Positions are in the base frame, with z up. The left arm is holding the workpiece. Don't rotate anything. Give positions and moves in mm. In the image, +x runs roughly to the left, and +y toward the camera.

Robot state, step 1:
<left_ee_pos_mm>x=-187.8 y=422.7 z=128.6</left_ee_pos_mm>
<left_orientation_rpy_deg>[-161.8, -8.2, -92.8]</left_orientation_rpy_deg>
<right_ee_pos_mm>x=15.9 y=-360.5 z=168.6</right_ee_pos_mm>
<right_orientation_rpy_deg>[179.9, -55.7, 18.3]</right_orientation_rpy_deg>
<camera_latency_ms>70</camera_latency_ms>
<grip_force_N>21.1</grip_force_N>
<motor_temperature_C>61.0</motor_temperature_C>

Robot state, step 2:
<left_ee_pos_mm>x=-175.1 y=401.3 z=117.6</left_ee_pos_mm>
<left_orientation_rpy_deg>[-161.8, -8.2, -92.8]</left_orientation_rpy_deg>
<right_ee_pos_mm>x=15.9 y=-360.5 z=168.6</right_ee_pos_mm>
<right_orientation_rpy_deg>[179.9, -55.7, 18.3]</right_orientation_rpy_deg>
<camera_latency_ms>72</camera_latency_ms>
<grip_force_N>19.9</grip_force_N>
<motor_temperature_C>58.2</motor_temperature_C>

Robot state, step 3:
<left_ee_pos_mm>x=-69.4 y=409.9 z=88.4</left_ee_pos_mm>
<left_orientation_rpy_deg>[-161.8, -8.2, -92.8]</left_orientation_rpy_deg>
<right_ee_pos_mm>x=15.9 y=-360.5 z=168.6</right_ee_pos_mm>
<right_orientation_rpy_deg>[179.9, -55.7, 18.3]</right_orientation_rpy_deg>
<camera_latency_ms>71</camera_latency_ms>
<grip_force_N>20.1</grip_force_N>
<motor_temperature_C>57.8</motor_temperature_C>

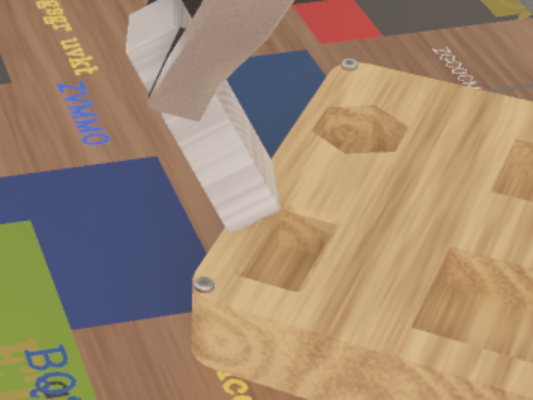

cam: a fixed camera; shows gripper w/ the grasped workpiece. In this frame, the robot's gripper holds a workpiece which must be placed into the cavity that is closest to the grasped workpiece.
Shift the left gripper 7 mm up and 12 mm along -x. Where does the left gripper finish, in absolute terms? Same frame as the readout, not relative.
x=-81.4 y=409.9 z=95.4
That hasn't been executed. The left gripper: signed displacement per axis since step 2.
x=105.7 y=8.6 z=-29.2
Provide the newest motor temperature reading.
57.8 C
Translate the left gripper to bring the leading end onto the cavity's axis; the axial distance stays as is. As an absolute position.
x=-81.5 y=415.6 z=88.4
